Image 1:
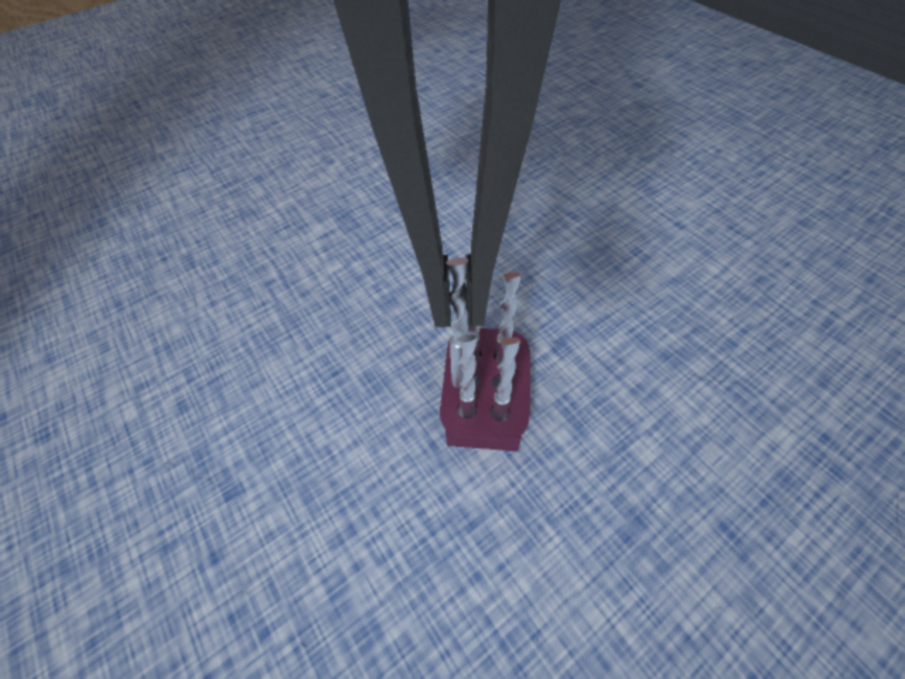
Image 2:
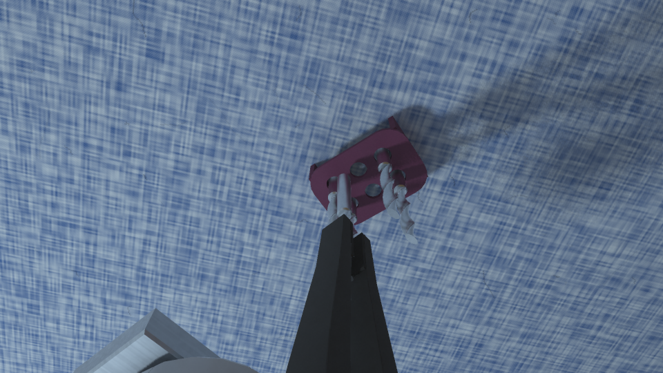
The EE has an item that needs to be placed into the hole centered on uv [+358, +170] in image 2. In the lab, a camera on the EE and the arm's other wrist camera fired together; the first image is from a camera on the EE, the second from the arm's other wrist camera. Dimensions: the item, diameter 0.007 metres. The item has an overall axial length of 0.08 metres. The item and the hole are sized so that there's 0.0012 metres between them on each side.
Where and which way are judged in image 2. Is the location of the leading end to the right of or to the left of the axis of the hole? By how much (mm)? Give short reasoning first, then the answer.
Leading end at [343, 178], hole at [358, 170]
Gap along the axis ≈ 10.1 mm
Pushed straight in, it lands at [343, 170]
Its miss has a component of 14.8 px left
Scale that way ≈ 1.85 px/mm
Offset = 14.8 / 1.85 = 8.0 mm
Answer: 8.0 mm left
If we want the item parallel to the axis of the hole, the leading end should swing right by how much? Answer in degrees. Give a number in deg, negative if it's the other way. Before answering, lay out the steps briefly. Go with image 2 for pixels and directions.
Leading end at [343, 178]
30 mm back along its center line: [344, 208]
If it were straight, that would be at [344, 207]
The difference has a component of 0.4 px right
At about 2.14 px/mm, that's 0.4 / 2.14 = 0.2 mm
Its tail end leans asin(0.2 / 30) = 0° that way
Answer: 0
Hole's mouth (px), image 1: [469, 380]
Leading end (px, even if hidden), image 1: [459, 382]
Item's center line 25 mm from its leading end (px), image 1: [459, 354]
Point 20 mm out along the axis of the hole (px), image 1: [469, 359]
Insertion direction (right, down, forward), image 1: [0.03, 0.55, 0.84]
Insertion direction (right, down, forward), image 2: [0.02, -0.46, 0.89]
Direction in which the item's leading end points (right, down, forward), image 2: [0.01, -0.47, 0.88]
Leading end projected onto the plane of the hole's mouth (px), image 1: [459, 392]
